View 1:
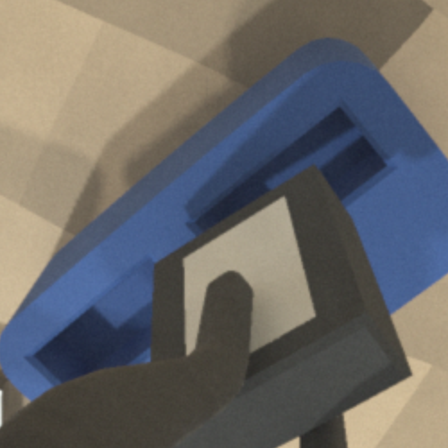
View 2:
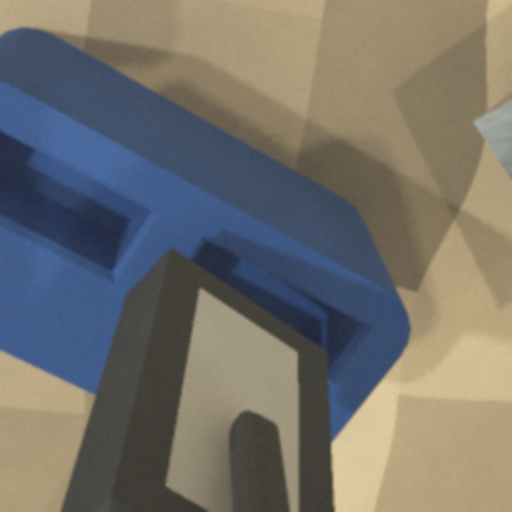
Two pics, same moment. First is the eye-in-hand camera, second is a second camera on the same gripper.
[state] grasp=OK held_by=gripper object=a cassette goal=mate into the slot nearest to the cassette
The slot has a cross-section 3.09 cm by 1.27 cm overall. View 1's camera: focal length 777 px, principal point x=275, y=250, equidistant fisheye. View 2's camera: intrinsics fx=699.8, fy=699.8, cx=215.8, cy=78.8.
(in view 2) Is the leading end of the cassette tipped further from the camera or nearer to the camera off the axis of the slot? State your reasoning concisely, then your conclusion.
Leading end at x=227, y=317
20 mm back along its center line: x=214, y=432
If it were straight, that would be at x=233, y=413
The difference has a component of 18.6 px further from the camera
At about 6.38 px/mm, that's 18.6 / 6.38 = 2.9 mm
Its back end leans asin(2.9 / 20) = 8° that way, so its leading end points nearer to the camera
So: nearer
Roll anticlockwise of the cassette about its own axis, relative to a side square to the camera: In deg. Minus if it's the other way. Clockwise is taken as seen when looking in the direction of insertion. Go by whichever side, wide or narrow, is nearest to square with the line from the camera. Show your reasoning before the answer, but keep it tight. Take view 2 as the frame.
Across its leading end, its midline runs from x=154, y=269 to x=297, y=363
Square to the camera, that would run from x=138, y=305 to x=318, y=329
So it's rolled about 33° clockwise
So: -33
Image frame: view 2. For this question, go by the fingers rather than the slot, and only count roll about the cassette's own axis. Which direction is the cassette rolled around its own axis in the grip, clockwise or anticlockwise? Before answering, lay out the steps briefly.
Across its leading end, its midline runs from x=154, y=269 to x=297, y=363
Square in the fingers, that would run from x=151, y=273 to x=300, y=360
So it's rolled about 4° clockwise
So: clockwise
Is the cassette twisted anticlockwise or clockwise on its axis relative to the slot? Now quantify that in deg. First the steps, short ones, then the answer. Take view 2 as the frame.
Across its leading end, its midline runs from x=154, y=269 to x=297, y=363
Matched to the slot, that would run from x=149, y=276 to x=303, y=357
So it's rolled about 7° clockwise
So: 7° clockwise
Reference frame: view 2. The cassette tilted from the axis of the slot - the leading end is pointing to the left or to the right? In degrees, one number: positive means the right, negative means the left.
8
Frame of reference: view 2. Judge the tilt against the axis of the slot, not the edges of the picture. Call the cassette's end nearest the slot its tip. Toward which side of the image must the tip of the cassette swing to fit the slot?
Left
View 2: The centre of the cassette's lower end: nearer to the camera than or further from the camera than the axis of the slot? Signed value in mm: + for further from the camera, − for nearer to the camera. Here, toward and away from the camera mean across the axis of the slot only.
-4.7
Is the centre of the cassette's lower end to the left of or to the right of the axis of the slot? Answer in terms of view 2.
left
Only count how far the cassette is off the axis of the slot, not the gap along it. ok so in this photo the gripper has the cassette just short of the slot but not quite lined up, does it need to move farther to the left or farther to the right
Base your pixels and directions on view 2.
farther to the right
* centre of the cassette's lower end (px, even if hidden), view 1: x=252, y=238
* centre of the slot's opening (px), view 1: x=289, y=195
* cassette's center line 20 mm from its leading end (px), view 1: x=264, y=312
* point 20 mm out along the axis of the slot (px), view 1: x=292, y=240
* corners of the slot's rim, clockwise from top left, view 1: x=193, y=224, x=340, y=107, x=388, y=167, x=243, y=278
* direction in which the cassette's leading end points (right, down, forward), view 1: [-0.11, -0.52, 0.84]
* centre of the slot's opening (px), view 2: x=266, y=315
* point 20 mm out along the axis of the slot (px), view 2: x=280, y=404
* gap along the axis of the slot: 6.1 mm
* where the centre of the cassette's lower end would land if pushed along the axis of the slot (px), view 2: x=226, y=294
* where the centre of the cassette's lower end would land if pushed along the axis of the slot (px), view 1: x=253, y=224
